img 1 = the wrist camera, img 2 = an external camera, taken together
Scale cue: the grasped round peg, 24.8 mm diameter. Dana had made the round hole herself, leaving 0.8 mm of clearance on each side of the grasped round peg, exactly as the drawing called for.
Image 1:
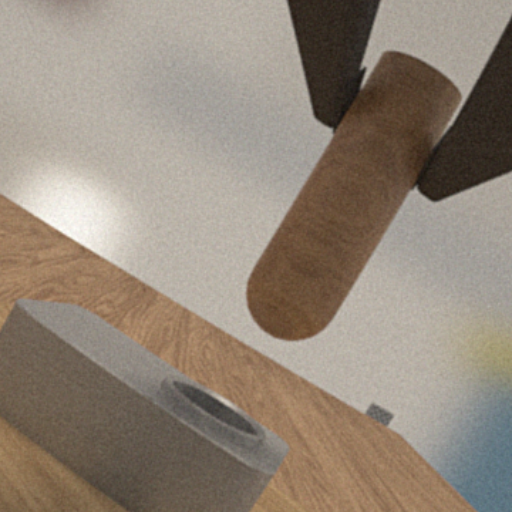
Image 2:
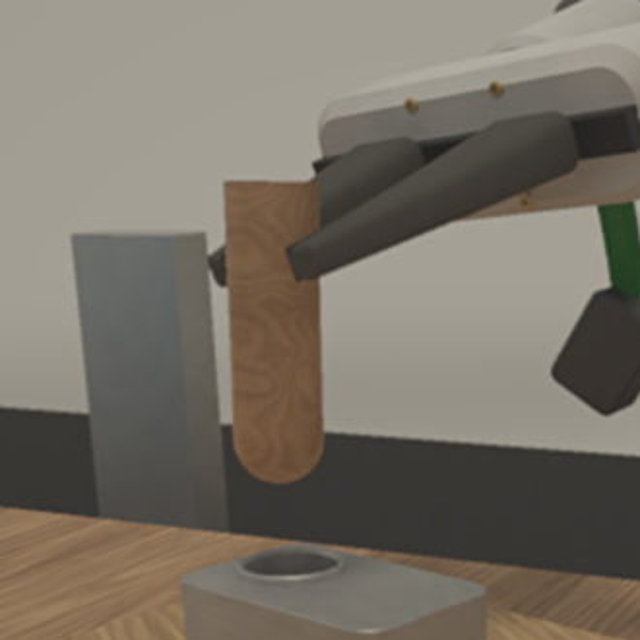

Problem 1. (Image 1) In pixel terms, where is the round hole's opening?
(216, 405)
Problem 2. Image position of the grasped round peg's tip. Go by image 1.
(268, 333)
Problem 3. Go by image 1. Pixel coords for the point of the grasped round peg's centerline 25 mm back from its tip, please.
(318, 251)
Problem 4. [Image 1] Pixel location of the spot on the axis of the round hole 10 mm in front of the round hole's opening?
(236, 373)
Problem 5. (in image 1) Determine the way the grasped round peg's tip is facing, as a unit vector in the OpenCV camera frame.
[-0.52, 0.85, 0.06]
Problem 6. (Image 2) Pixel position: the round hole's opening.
(291, 561)
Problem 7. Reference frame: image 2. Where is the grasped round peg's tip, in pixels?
(280, 481)
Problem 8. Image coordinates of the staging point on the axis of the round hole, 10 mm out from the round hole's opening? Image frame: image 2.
(289, 527)
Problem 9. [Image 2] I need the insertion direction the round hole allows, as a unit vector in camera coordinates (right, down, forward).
[0.02, 0.95, 0.32]
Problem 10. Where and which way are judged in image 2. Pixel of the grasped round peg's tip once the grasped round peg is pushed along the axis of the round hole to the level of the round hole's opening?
(285, 561)
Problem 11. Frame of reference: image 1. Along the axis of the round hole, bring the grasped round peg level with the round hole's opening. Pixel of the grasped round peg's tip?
(222, 407)
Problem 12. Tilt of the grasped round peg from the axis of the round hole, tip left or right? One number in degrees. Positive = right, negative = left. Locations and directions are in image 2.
-2
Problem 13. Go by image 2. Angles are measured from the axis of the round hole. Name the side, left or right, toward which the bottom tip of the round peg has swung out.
left
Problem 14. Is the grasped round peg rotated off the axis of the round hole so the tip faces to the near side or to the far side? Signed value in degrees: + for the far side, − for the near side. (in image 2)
-2
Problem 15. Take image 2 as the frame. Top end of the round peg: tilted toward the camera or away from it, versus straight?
Away
